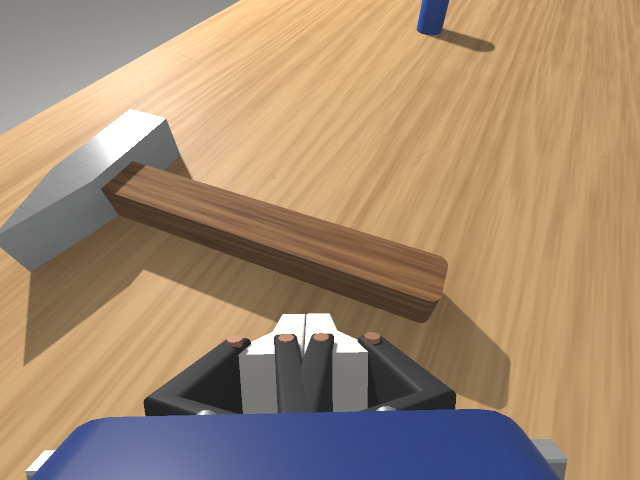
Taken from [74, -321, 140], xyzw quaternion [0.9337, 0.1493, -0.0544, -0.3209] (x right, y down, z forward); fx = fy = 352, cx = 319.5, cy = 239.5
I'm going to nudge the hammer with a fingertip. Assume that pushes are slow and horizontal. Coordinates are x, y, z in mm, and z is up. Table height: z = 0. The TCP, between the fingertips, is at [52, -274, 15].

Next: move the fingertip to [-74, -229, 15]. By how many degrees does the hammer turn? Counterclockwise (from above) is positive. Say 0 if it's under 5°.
0
